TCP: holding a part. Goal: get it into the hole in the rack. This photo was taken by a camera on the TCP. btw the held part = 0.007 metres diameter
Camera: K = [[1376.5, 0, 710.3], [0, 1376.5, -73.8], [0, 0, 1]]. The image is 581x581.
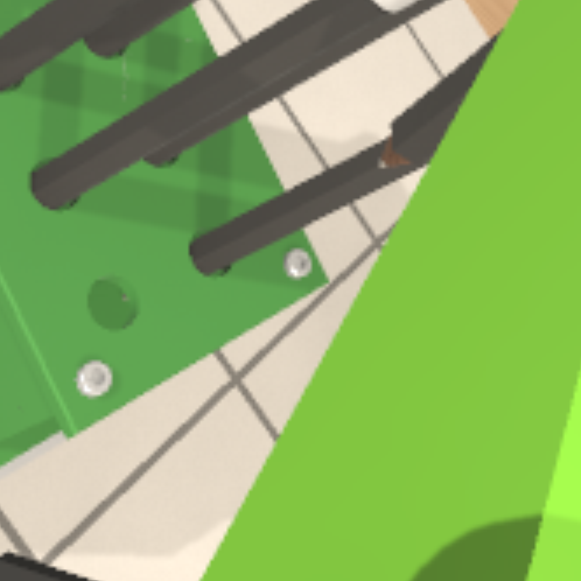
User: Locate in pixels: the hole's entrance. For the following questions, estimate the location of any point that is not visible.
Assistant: [113, 302]
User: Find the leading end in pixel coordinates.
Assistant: [381, 164]
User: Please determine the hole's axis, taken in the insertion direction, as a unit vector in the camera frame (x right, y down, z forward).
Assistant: [-0.78, 0.43, 0.45]
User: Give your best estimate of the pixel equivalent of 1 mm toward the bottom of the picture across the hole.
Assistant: 6.9
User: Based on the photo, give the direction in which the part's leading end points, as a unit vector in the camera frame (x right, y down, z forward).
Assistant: [-0.57, 0.44, 0.69]
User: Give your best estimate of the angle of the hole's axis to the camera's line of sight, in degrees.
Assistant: 36.2°
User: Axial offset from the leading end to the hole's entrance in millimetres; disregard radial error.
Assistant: 60.6 mm
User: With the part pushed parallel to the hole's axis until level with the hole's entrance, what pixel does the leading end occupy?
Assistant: [96, 311]
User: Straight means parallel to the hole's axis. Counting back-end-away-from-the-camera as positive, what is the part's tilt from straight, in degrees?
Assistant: -17.7 degrees
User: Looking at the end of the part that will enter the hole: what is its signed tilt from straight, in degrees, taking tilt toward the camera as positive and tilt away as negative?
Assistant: -17.7°
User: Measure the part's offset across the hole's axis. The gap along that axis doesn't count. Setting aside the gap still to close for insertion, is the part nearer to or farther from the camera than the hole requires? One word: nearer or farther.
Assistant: nearer
